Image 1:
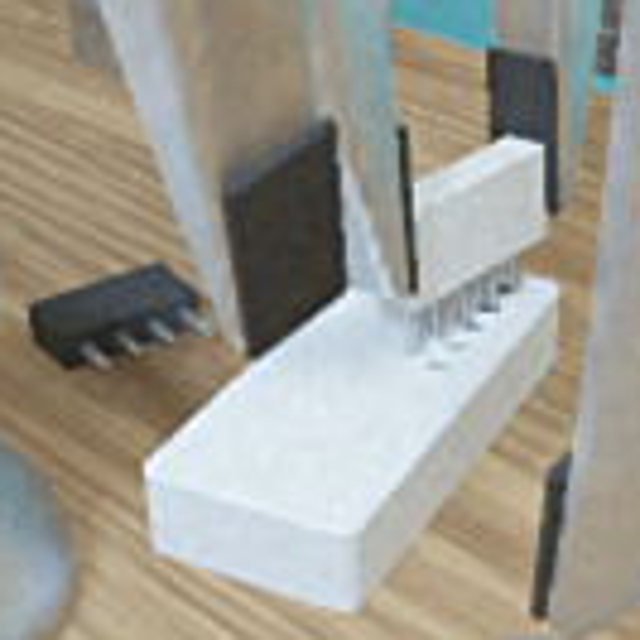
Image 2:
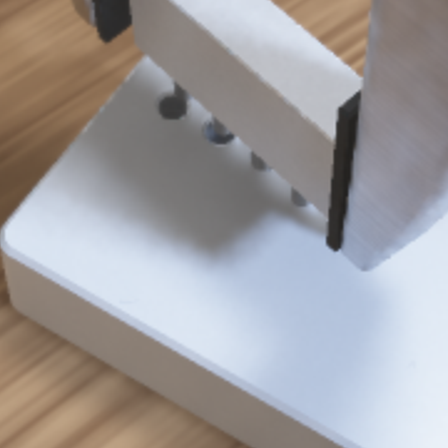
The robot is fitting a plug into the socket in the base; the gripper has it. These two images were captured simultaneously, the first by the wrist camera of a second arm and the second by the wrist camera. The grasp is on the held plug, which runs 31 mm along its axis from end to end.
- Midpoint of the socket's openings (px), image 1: (473, 325)
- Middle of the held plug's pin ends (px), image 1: (466, 320)
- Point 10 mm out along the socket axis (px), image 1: (474, 280)
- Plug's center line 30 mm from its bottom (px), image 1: (458, 179)
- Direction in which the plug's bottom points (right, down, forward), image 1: [0.04, 0.85, 0.53]
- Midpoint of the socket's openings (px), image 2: (268, 155)
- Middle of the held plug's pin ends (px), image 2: (262, 160)
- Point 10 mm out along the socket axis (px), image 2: (272, 115)
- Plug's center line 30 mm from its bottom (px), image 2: (262, 41)
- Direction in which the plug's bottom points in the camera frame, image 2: [-0.02, 0.53, 0.85]
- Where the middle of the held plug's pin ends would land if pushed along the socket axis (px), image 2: (262, 162)
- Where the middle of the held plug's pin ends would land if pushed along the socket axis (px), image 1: (466, 323)
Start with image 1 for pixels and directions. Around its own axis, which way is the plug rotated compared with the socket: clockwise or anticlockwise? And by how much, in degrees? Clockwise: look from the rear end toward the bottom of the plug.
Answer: Clockwise, 15°
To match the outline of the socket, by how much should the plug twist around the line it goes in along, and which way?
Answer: Anticlockwise, 15°.
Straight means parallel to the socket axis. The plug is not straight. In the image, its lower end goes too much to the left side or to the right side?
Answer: right
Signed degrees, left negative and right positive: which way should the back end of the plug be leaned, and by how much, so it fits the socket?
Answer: +4°
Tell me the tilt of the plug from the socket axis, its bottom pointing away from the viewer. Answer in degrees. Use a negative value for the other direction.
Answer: -2
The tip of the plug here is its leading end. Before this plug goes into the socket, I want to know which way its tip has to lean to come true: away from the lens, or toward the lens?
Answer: Away from the lens
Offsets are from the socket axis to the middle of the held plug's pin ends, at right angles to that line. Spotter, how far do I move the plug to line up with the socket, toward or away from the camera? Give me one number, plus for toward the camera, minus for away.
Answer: +0.7 mm
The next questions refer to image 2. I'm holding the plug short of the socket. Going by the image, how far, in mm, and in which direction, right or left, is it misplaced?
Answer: 0.8 mm, left
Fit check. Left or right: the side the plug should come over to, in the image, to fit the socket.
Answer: Right
